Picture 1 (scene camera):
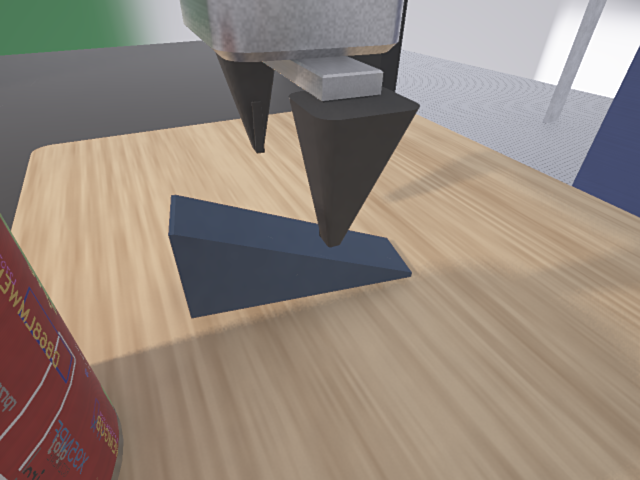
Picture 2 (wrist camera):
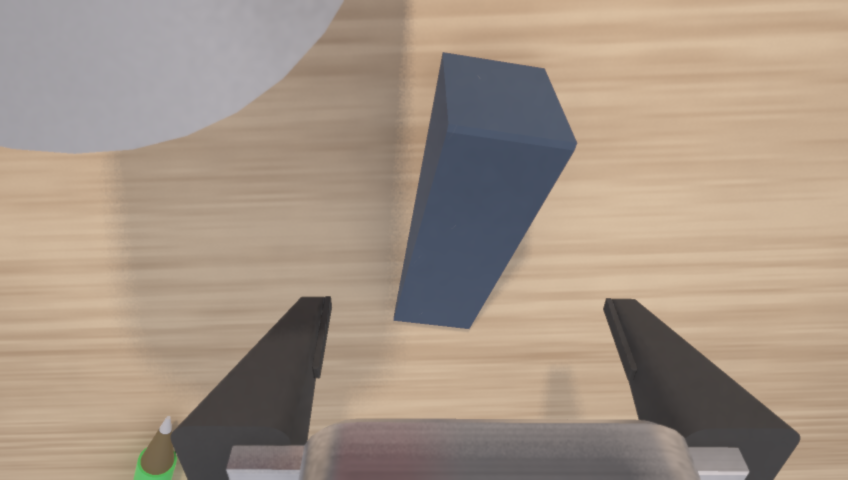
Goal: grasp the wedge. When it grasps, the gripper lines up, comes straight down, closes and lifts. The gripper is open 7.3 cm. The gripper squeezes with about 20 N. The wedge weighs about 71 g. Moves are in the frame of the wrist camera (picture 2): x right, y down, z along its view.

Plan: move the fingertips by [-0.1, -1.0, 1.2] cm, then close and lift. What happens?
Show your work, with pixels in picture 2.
Open fingertips: [334, 261] and [587, 263]
Their height above the table: 3.6 cm
Way in: clear.
Between the pads: nothing. They close 0.7 cm short of it.
Answer: The fingers miss it, and close on air.

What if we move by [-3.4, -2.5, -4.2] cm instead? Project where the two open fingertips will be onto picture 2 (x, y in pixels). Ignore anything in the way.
[127, 194] and [497, 197]

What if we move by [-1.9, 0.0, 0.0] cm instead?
[262, 301] and [534, 303]
